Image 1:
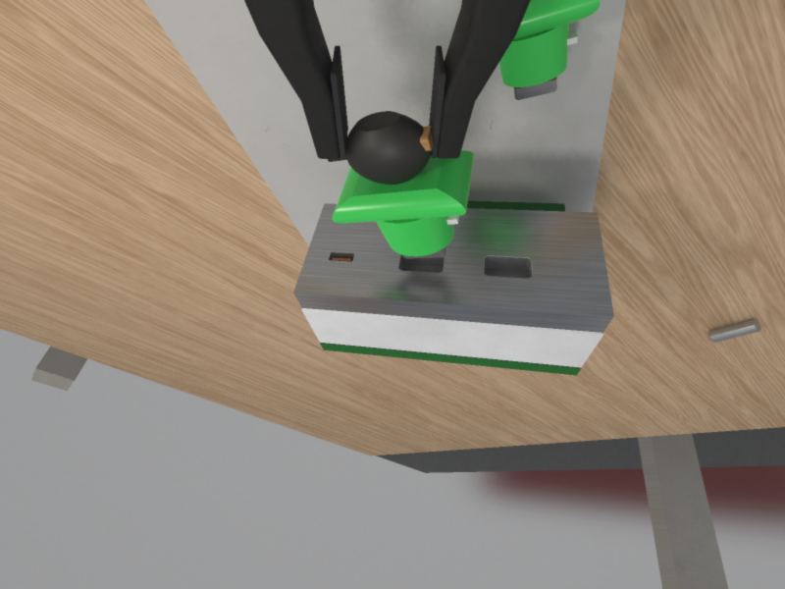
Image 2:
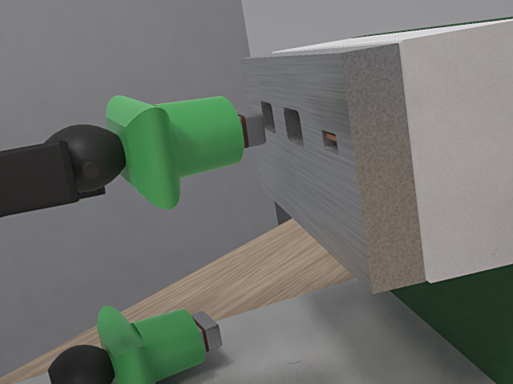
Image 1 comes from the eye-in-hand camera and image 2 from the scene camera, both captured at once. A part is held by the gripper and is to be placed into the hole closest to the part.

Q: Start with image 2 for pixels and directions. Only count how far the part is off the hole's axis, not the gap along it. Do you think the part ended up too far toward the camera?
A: No
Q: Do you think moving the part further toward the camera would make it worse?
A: No
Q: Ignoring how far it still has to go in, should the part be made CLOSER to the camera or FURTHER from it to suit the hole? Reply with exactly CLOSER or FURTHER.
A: CLOSER
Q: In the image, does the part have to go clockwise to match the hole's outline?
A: No.
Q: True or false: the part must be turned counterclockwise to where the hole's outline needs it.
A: True
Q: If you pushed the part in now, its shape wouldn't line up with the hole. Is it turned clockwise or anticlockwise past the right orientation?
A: It's turned clockwise past it.
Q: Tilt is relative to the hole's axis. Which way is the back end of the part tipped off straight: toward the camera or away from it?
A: The back end is tipped toward the camera.
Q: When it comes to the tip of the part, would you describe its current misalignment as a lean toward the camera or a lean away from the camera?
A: Away
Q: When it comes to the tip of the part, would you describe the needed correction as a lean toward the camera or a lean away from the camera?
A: Toward
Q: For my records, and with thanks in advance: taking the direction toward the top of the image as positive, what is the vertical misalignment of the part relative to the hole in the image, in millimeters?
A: +3.1 mm
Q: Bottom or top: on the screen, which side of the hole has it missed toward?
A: top
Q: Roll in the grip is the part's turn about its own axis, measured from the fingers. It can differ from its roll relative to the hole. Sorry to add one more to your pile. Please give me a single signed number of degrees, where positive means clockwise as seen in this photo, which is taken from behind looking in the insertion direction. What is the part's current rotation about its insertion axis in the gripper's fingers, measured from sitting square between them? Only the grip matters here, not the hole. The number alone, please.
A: 12
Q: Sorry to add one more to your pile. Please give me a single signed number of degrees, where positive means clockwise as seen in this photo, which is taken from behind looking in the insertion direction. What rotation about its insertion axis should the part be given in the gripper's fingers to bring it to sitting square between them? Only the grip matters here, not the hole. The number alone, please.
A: -12
